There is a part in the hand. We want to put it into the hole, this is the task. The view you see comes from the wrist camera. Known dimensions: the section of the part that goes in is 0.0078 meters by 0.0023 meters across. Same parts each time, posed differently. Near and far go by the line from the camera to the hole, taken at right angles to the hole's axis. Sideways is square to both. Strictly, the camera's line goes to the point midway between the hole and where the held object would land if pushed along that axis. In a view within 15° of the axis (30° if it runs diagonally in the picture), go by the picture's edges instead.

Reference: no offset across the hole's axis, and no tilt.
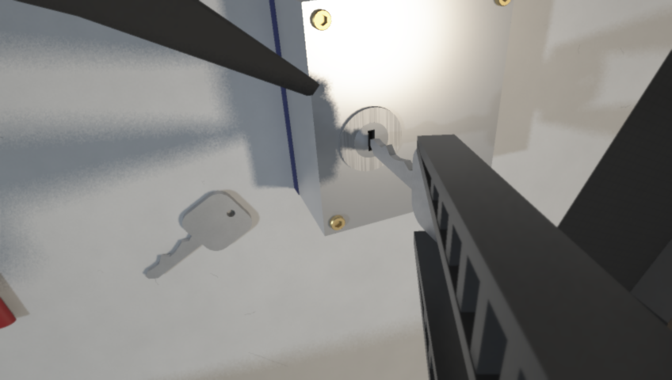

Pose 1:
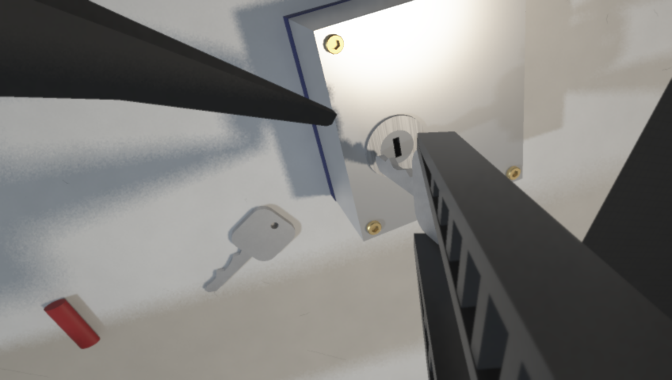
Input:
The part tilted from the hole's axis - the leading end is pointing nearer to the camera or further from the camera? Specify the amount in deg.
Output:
further, 6°
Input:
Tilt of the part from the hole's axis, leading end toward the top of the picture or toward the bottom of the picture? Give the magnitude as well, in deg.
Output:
down, 5°
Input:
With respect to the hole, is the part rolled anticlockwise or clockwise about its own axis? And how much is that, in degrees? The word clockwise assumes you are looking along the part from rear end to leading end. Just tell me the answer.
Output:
clockwise, 9°
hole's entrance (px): (397, 147)

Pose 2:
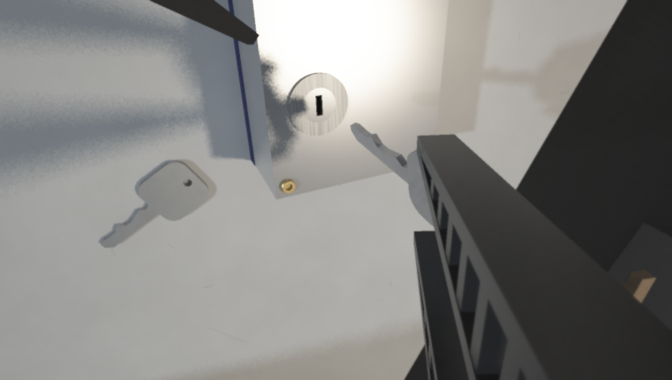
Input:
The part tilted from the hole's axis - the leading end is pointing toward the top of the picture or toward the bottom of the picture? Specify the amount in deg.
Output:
up, 10°
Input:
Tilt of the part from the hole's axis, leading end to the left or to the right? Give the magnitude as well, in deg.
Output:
left, 10°
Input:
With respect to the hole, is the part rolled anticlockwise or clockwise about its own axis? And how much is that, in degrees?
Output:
anticlockwise, 16°
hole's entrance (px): (319, 105)

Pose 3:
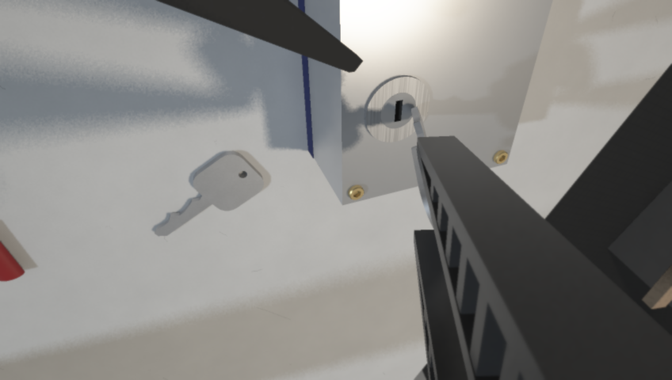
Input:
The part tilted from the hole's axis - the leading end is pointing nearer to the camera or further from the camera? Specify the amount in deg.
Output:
further, 11°
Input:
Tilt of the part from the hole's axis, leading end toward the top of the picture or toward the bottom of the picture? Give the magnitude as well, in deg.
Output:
up, 19°
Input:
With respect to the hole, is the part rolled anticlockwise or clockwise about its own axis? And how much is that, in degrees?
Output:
anticlockwise, 26°
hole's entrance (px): (398, 111)

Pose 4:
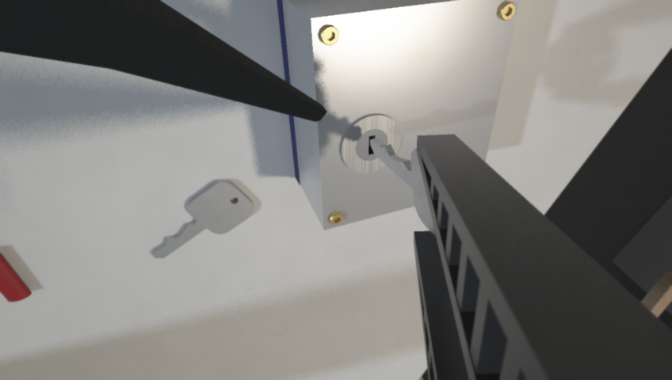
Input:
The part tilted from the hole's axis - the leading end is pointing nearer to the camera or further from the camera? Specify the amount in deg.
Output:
further, 4°
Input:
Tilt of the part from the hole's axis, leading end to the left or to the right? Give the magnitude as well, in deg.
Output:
left, 4°
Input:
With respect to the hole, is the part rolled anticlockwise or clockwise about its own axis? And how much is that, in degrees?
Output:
anticlockwise, 6°
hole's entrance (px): (371, 145)

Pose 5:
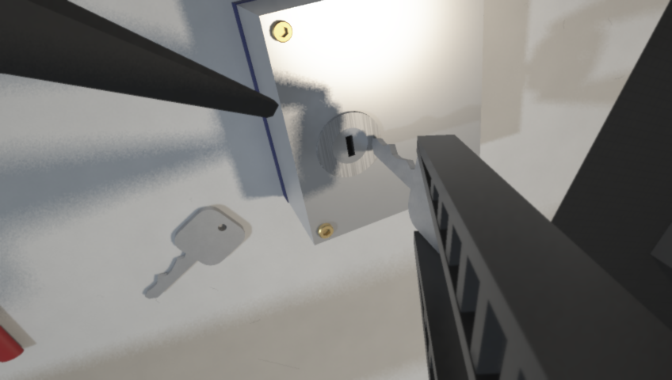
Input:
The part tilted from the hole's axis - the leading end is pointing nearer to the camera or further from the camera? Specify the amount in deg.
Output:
further, 1°
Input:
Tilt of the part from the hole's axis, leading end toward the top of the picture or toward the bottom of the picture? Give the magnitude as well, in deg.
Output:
up, 2°
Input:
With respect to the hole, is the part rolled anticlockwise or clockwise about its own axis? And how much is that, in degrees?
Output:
clockwise, 16°
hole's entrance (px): (350, 146)

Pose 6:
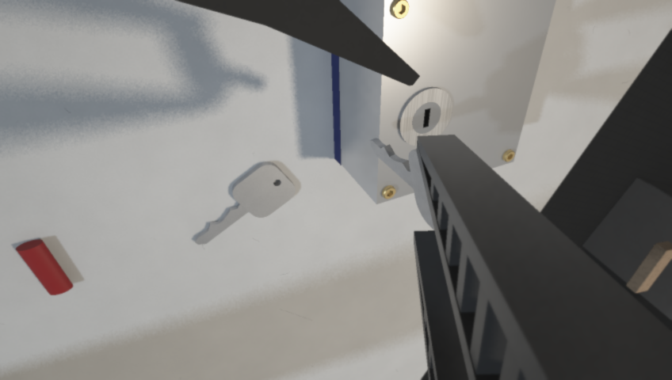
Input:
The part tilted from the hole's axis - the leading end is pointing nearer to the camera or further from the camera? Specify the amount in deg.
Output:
further, 7°
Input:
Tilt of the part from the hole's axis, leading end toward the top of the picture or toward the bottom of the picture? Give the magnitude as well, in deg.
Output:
down, 2°
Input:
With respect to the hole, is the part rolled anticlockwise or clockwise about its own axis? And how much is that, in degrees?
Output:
anticlockwise, 11°
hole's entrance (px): (426, 118)

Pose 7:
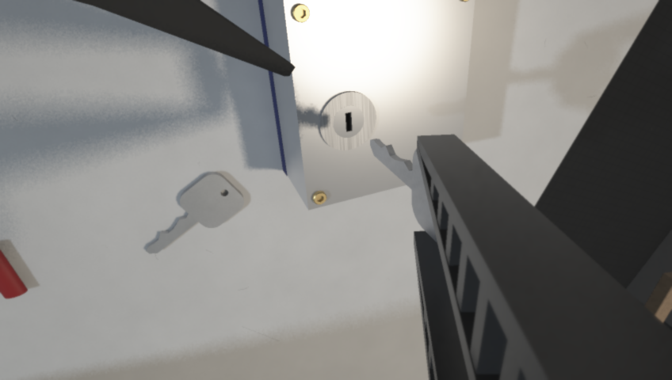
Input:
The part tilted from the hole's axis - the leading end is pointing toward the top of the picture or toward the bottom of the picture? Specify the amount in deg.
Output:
0°
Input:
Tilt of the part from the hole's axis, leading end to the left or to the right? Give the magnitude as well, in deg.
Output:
0°
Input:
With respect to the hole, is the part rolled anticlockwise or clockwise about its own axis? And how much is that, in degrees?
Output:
0°
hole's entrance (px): (348, 122)
